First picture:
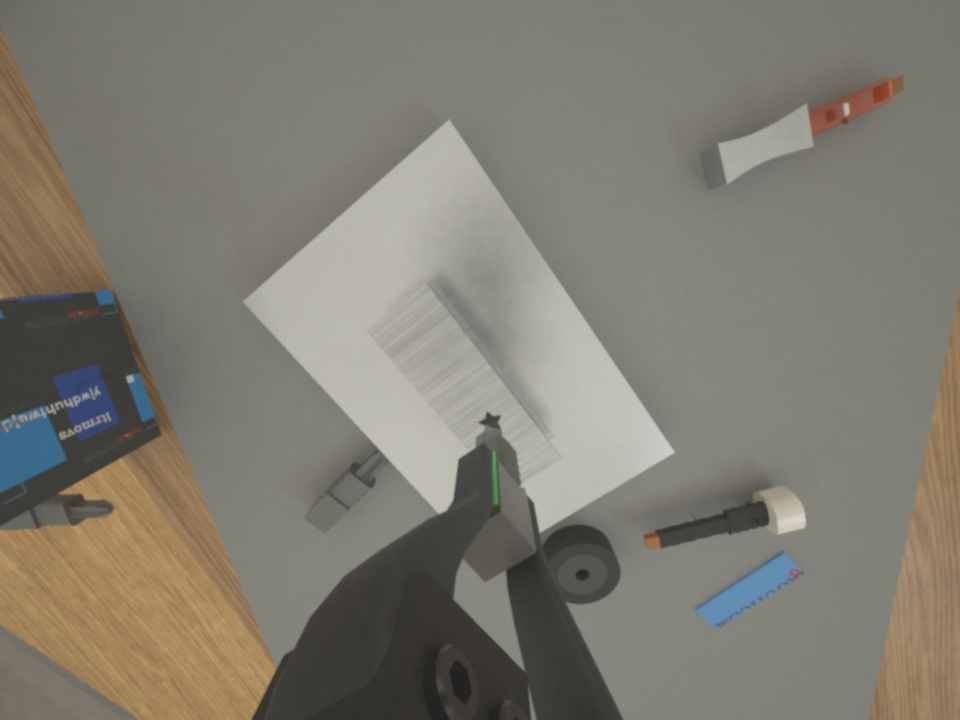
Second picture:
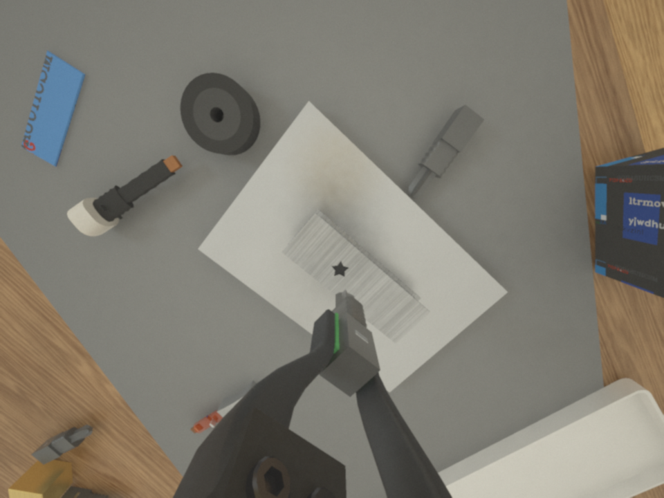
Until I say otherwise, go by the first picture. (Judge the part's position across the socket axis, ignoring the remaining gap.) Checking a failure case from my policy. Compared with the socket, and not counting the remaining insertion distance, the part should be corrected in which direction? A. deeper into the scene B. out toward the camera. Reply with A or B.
A
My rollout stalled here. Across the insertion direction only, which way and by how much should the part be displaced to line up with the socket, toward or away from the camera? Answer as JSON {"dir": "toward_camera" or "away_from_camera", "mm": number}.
{"dir": "away_from_camera", "mm": 5.6}
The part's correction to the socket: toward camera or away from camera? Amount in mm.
Away from camera, 5.6 mm.
